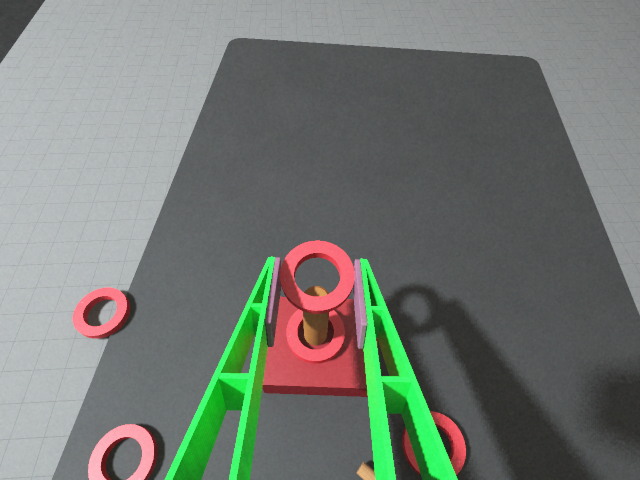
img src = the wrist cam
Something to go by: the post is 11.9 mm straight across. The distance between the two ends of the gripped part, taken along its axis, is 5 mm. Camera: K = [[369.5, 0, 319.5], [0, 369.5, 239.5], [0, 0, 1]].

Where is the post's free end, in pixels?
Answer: x=316, y=297
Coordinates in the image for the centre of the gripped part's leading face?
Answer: x=317, y=278
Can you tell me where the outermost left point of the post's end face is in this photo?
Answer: x=304, y=297
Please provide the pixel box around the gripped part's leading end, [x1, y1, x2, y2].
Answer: [281, 245, 353, 313]
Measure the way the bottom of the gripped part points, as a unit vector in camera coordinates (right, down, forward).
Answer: [-0.01, 0.44, 0.90]
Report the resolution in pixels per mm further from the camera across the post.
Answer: 2.2
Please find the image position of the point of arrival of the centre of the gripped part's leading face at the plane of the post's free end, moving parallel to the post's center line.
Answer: x=317, y=283
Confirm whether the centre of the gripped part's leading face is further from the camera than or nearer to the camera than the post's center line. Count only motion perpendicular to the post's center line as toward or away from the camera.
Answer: further
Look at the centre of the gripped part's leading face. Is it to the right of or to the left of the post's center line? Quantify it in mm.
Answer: 0.3 mm right
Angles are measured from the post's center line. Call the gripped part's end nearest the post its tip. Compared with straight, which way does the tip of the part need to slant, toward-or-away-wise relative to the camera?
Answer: Toward the camera
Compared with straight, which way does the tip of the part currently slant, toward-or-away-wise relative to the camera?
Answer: Away from the camera
